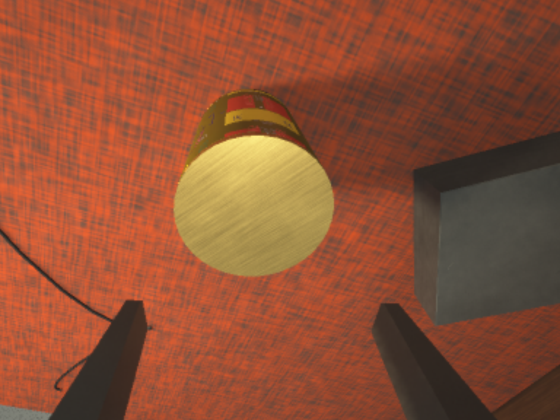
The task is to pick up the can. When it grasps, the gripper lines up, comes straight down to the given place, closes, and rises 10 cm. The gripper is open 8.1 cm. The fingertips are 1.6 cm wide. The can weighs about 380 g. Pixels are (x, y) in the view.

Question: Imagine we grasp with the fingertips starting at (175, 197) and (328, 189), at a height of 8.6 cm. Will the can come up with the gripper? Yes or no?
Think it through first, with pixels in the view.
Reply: Way in: clear.
The fingers overlap it by 2.4 cm from their tips.
Width at the pads: 7.3 cm
Once gripped, the pads press on it head-on.
Weight: about 380 g
Center of mass: (249, 170), 0.1 cm horizontally from the middle of where it's gripped
The pads can hold that.
Answer: Yes
